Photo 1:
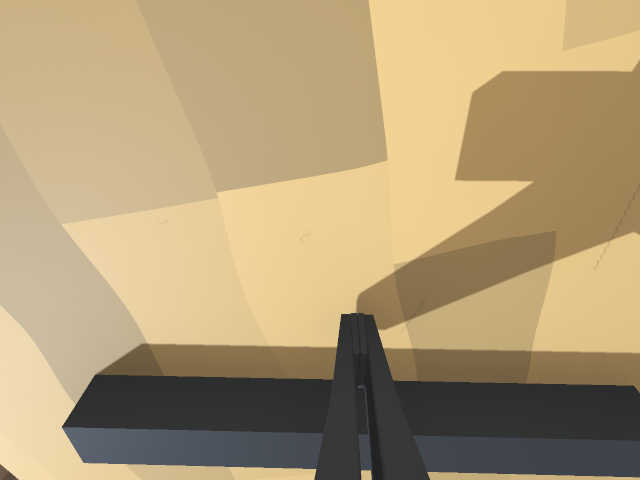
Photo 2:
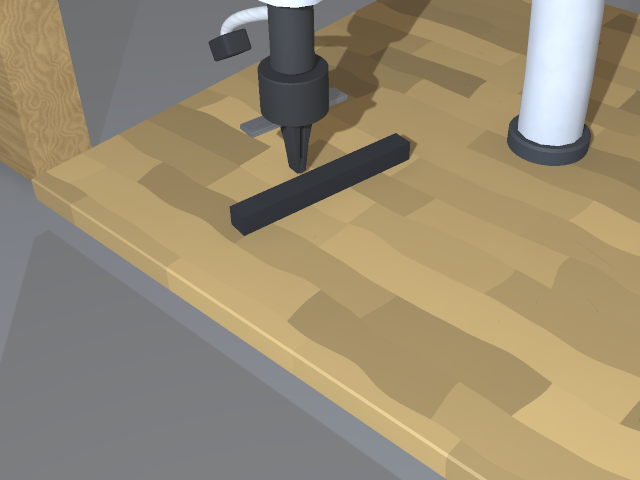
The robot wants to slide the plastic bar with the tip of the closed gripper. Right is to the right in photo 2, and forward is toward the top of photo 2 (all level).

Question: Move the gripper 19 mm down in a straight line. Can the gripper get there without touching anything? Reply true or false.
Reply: false
